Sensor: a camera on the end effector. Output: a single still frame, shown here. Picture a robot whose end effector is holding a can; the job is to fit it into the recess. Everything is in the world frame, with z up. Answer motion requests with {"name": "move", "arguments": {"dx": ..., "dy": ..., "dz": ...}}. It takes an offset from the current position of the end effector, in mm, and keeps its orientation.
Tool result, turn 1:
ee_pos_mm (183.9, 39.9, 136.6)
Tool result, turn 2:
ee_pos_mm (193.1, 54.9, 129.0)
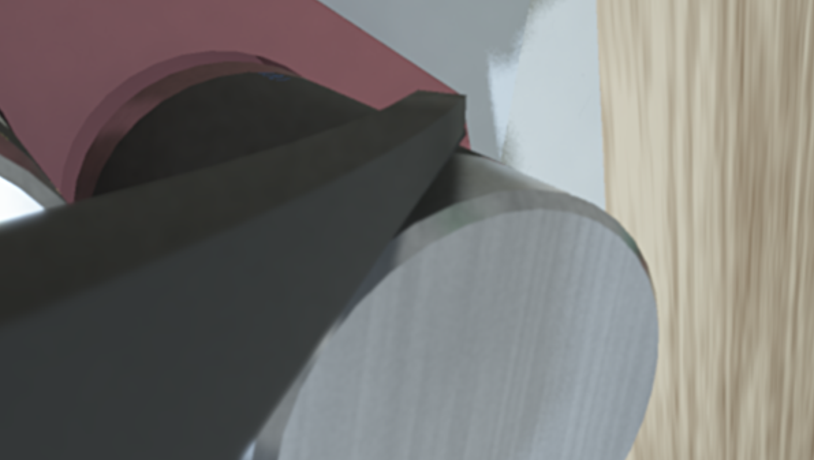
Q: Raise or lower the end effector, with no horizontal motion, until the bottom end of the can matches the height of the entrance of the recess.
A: {"name": "move", "arguments": {"dx": 0.0, "dy": 0.0, "dz": -8.6}}

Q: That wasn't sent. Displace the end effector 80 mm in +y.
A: {"name": "move", "arguments": {"dx": 0.0, "dy": 80.0, "dz": 0.0}}
